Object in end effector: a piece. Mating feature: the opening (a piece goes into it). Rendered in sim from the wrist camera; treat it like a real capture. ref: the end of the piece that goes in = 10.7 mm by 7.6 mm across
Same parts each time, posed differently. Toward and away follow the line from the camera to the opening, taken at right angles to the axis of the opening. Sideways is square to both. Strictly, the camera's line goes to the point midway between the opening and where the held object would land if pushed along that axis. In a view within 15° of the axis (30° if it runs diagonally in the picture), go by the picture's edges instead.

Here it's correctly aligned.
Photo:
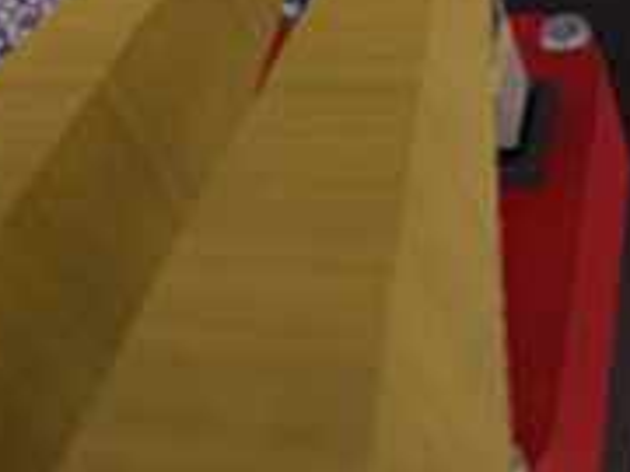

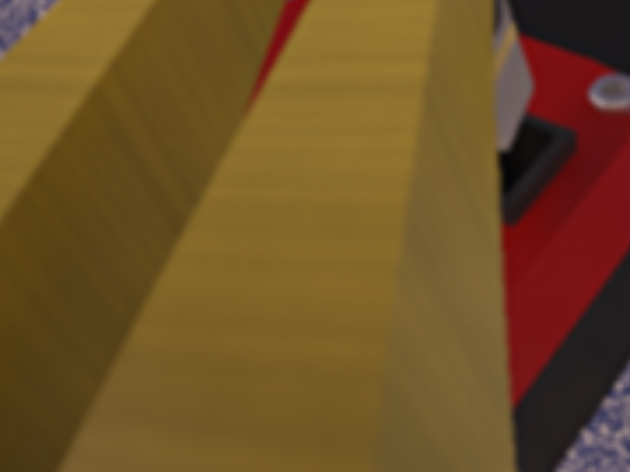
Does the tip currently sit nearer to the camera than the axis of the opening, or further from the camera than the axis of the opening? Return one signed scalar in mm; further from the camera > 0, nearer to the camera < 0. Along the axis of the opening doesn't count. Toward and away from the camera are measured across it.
-2.2

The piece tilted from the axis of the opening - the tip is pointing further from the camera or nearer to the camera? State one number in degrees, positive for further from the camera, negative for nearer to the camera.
1

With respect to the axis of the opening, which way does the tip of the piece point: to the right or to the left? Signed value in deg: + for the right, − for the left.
7

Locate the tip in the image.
(492, 116)

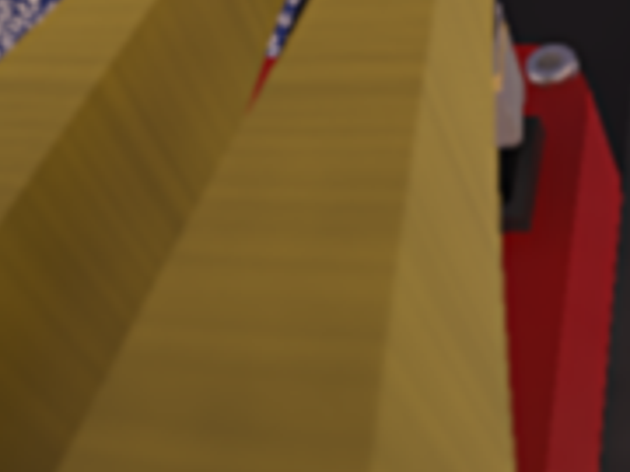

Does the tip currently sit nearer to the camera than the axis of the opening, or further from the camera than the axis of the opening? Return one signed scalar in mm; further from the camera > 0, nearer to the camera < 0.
3.8

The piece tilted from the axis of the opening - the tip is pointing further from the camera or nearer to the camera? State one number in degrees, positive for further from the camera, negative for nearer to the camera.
-2

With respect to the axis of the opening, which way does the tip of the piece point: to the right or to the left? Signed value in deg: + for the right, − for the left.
-2

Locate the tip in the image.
(492, 116)

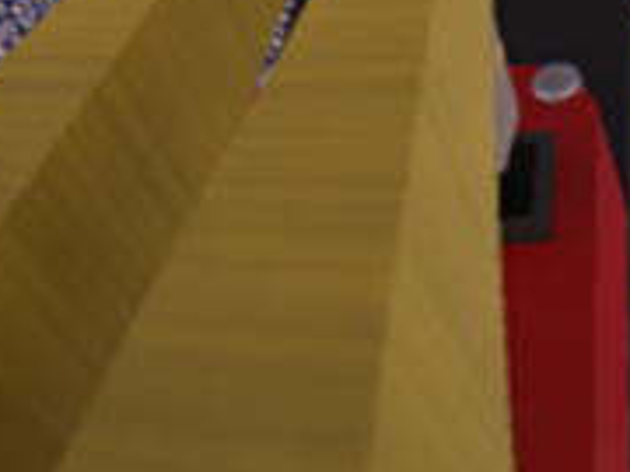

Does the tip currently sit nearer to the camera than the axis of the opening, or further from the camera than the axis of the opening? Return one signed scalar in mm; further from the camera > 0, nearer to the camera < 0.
-0.3

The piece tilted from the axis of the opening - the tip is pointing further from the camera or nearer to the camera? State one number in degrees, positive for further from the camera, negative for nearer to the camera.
-6

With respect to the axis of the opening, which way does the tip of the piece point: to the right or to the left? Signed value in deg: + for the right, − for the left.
-3

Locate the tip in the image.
(481, 143)

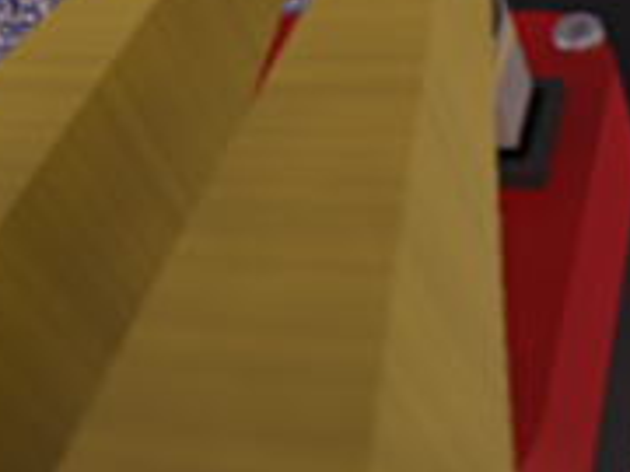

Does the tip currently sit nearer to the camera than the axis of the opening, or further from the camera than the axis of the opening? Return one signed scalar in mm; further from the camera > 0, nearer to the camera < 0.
0.3

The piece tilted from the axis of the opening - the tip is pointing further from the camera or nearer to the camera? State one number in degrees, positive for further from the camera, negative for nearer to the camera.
0

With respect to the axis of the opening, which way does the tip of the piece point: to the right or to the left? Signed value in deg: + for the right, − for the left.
0

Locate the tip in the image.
(494, 115)

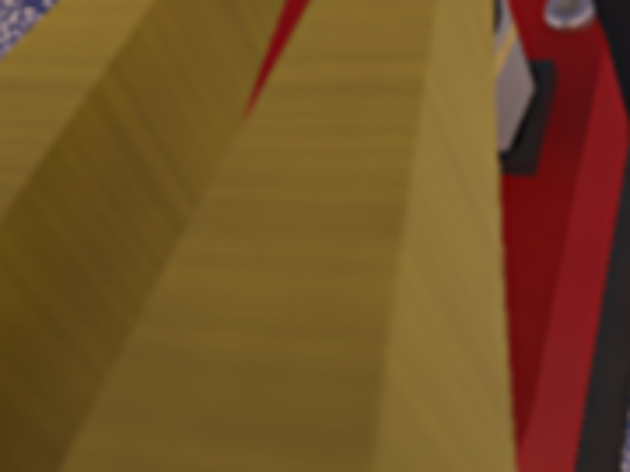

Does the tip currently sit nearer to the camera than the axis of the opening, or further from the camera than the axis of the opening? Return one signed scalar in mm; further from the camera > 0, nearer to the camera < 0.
-2.0

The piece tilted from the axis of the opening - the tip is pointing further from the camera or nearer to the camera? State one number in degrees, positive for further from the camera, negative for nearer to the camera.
-6

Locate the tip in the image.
(493, 116)

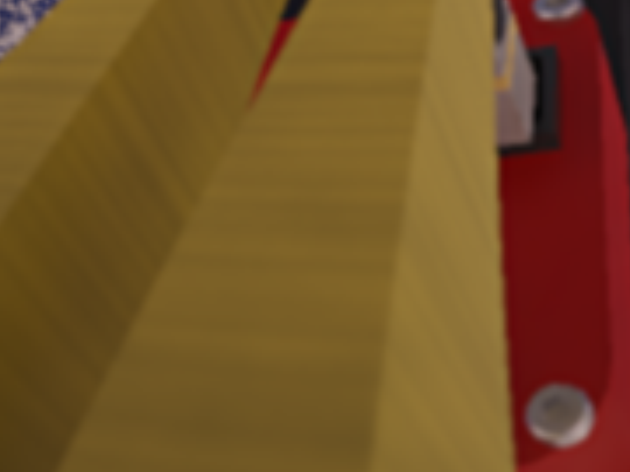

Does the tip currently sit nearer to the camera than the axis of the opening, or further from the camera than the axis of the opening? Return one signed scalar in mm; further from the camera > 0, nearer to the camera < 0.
-5.3

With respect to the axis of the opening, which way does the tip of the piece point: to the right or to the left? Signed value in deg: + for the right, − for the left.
2

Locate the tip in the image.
(503, 114)

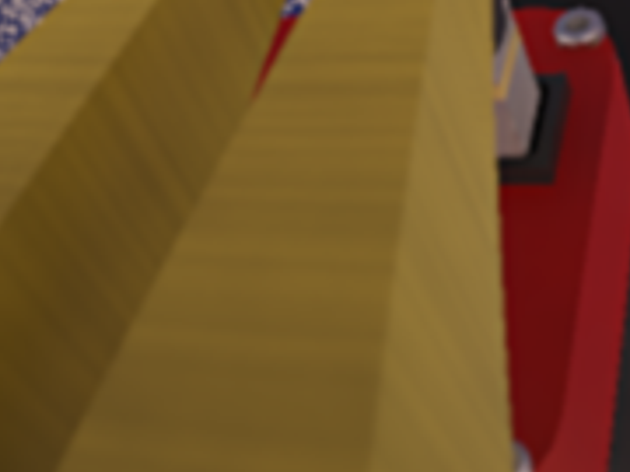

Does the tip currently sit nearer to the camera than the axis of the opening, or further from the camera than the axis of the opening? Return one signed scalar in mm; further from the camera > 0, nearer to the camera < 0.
-1.6

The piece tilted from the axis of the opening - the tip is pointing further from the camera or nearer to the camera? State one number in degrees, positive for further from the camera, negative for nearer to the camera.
-3

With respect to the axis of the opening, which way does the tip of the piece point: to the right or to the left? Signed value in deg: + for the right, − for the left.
1

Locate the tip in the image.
(503, 125)
